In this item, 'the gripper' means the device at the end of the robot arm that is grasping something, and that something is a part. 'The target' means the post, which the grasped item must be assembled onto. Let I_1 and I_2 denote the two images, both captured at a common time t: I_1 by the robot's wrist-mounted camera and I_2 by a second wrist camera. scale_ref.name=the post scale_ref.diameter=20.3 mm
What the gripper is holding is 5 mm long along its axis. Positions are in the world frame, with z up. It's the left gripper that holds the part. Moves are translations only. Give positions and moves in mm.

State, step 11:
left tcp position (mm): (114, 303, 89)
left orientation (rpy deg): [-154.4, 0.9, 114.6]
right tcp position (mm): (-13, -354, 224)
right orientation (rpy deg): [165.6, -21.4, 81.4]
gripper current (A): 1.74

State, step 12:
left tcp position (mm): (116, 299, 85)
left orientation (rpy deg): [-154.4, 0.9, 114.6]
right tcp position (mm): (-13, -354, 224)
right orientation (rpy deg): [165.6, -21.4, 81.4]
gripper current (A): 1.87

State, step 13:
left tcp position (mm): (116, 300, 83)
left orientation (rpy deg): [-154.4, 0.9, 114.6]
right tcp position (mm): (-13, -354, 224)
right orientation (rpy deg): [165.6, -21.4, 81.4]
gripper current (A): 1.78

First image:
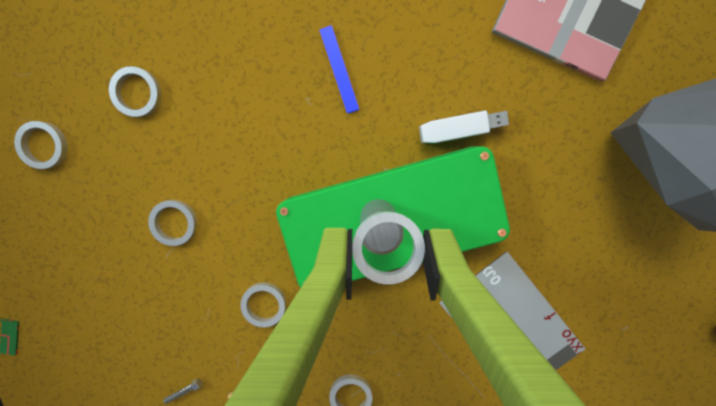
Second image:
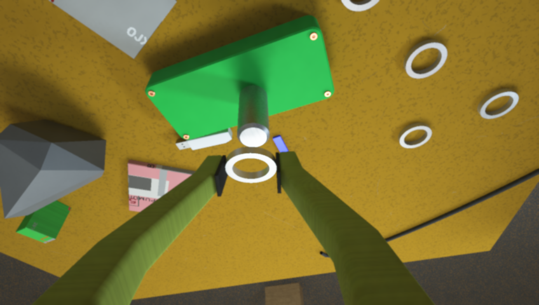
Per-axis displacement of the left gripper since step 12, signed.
(0, 1, -2)
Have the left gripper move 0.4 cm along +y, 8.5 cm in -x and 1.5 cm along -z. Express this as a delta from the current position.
(-85, 4, -15)
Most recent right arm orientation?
[165.6, -21.4, 81.4]
